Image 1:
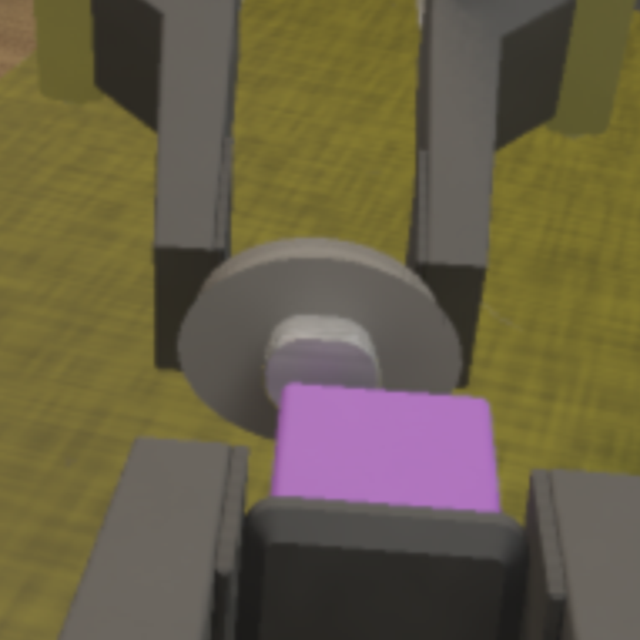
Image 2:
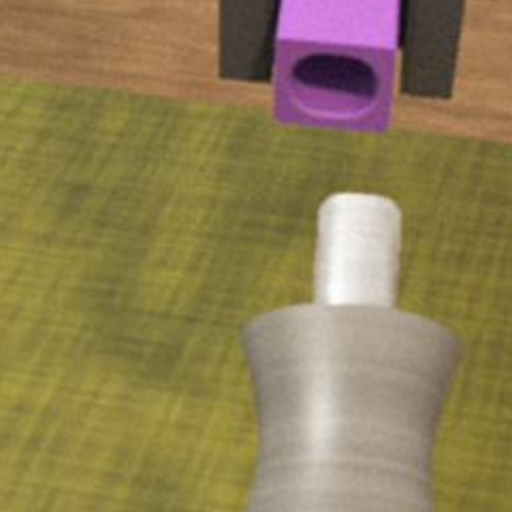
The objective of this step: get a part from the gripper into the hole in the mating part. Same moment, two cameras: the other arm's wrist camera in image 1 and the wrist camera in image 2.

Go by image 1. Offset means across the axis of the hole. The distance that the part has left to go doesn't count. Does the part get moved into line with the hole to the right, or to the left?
right
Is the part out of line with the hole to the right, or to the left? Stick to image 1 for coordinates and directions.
left
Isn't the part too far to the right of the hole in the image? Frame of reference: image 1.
No
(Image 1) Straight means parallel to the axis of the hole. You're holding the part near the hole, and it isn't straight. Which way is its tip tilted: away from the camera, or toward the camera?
toward
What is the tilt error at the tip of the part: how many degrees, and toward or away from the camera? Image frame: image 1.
16° toward the camera
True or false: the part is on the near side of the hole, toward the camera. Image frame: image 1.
False
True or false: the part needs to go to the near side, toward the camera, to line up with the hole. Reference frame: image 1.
True
